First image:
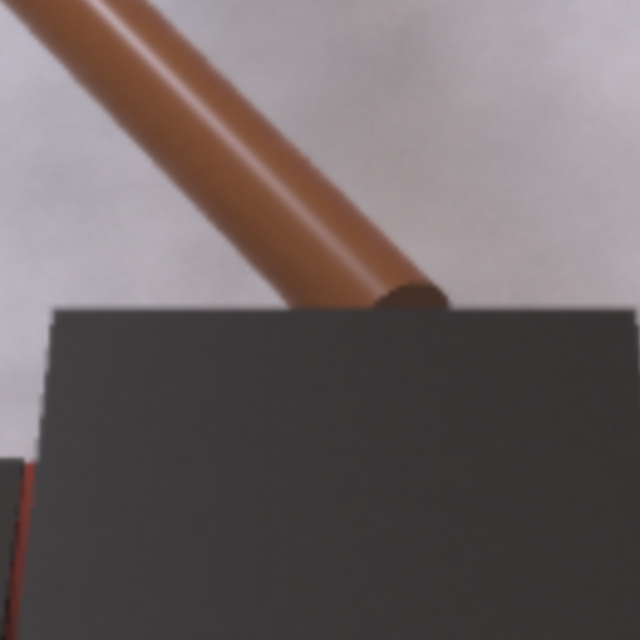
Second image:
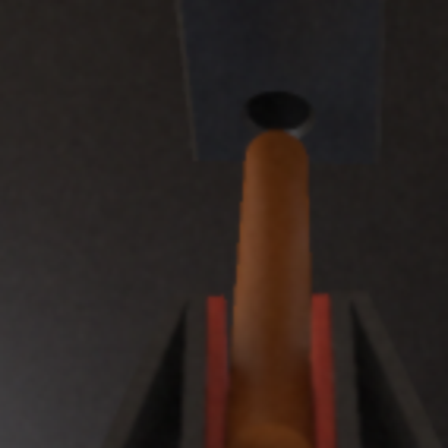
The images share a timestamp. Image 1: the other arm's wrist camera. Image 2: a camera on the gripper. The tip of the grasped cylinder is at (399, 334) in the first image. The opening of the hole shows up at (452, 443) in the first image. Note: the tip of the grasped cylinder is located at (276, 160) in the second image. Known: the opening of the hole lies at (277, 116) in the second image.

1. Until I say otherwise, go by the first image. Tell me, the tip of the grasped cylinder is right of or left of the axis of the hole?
left
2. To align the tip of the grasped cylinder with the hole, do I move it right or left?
right
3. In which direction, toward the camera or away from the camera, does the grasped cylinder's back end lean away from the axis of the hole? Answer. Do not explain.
away
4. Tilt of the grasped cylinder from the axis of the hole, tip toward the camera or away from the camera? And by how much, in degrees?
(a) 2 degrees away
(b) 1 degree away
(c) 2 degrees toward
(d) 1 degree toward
c
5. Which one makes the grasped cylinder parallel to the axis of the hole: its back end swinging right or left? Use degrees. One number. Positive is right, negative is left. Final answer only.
32
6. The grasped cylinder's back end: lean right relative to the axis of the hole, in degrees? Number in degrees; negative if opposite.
-32
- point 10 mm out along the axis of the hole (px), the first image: (447, 326)
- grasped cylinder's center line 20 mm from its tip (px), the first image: (235, 167)
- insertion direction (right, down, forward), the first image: [0.00, 0.74, -0.67]
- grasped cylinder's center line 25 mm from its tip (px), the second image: (274, 233)
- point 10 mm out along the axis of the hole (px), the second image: (274, 178)
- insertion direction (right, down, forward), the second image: [0.04, -0.84, 0.54]
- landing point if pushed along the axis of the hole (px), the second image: (279, 100)
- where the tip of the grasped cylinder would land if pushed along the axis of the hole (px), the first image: (401, 447)
